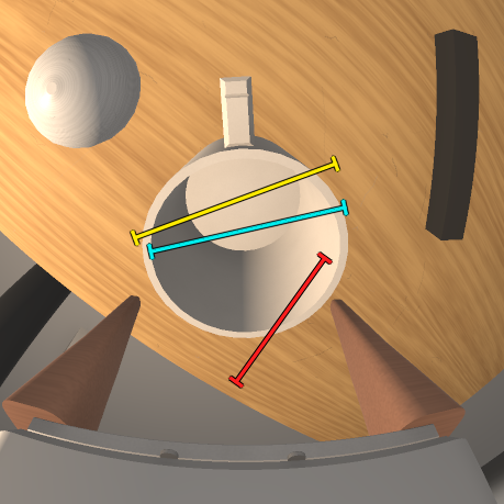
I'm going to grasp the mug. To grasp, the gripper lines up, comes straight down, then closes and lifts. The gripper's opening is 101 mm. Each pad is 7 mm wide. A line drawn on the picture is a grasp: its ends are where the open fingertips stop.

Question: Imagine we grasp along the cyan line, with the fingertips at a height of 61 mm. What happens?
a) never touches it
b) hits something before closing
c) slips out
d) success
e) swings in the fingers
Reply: d
